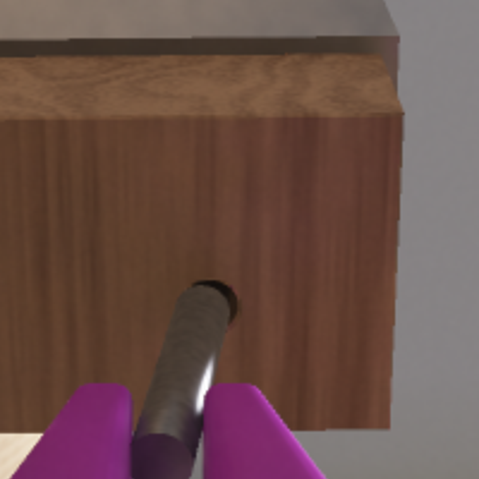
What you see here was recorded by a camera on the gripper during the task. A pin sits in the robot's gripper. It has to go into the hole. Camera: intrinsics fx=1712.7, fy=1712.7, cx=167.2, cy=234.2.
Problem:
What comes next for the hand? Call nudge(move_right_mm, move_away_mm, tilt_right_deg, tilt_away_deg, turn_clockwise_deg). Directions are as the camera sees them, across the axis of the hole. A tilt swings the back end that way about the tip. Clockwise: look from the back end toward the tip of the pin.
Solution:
nudge(1.0, 1.5, 7, 4, 0)
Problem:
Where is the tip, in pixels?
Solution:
(202, 311)
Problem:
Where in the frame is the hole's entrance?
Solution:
(210, 307)
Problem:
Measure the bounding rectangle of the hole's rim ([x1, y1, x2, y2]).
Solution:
[182, 282, 238, 332]
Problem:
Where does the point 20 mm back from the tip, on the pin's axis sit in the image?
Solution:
(182, 380)
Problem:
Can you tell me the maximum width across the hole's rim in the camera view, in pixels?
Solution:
56
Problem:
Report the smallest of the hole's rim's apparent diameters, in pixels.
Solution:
51
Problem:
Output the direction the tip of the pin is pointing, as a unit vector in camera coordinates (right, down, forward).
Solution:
[0.12, -0.33, 0.94]
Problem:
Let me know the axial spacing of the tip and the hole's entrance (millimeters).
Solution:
4.1
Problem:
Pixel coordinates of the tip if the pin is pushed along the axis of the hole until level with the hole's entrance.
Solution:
(201, 296)
